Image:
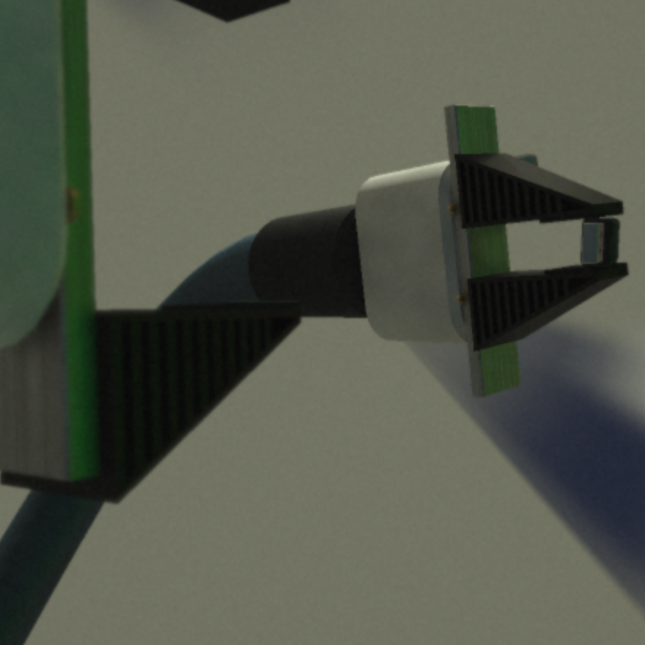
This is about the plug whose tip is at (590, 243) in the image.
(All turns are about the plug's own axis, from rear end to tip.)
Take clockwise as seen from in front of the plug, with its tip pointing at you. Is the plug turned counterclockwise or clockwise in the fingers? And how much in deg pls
Clockwise, 7.0 degrees
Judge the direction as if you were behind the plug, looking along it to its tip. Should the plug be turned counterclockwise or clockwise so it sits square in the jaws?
Clockwise
